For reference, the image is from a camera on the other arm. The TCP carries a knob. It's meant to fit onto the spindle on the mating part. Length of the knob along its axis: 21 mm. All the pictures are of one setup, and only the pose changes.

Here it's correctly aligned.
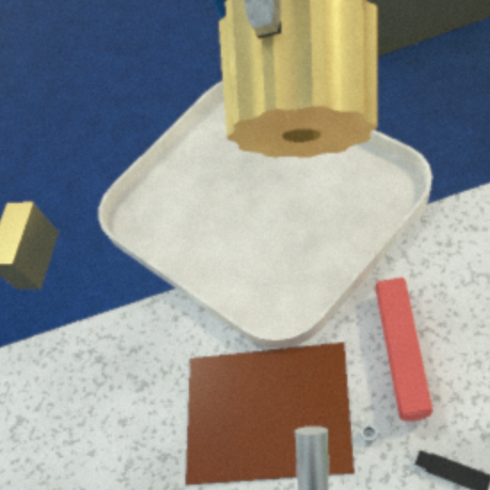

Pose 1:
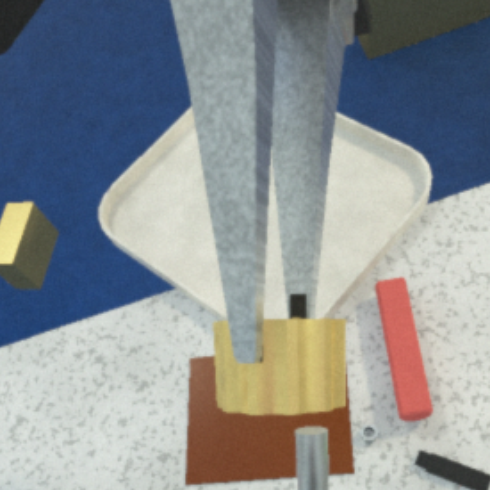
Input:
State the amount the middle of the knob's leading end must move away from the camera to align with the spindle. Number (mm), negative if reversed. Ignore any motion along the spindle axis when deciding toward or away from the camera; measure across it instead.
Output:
-2.1
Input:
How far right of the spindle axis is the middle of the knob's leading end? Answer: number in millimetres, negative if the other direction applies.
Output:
-7.3
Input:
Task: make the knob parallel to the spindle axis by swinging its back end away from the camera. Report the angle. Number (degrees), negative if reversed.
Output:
-3
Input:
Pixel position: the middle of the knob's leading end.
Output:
(281, 404)

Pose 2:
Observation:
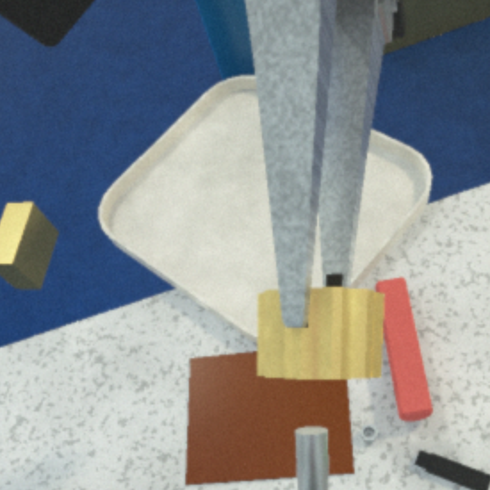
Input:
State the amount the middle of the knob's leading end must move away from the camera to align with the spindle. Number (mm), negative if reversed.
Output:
-9.3
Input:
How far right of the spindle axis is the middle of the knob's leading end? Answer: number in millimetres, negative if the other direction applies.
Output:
2.5
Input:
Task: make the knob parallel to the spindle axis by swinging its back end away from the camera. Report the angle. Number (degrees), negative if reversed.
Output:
-5
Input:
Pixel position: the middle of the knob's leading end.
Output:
(319, 375)

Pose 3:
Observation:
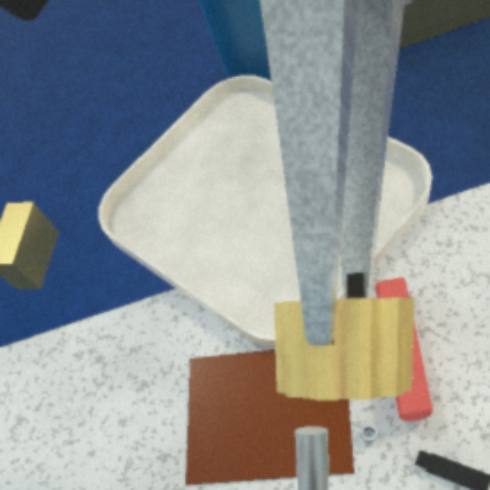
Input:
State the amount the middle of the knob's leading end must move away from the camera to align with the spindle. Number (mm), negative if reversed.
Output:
1.3
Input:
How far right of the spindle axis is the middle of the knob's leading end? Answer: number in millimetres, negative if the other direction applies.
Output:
8.3
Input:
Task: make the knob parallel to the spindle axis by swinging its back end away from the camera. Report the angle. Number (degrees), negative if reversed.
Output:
-2
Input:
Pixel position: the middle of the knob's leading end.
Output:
(343, 389)

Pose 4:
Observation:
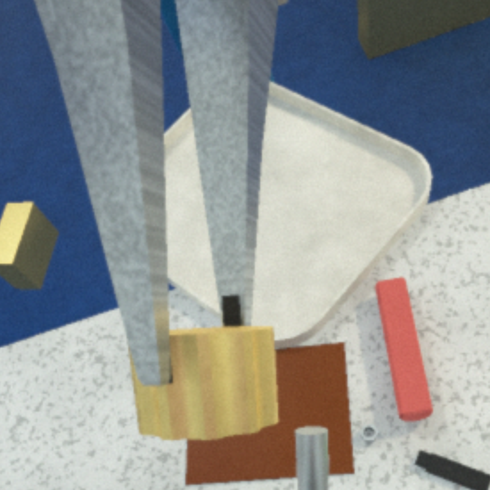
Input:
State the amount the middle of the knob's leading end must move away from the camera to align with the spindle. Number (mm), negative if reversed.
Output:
7.5
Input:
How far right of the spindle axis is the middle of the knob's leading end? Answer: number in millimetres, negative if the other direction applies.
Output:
-24.6
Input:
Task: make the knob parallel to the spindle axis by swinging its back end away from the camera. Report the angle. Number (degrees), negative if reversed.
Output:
0
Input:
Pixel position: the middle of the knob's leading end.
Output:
(209, 421)

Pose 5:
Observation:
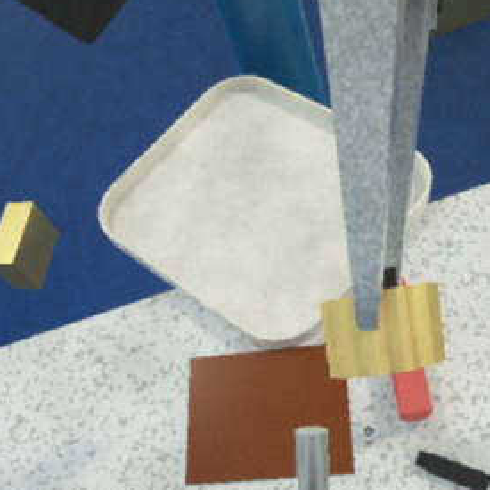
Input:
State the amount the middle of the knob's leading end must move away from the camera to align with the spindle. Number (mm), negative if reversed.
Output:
-22.2
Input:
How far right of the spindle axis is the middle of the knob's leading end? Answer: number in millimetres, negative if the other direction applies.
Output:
20.5
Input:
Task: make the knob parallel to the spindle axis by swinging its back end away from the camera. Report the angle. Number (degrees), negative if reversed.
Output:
-2
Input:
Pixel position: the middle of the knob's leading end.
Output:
(386, 367)
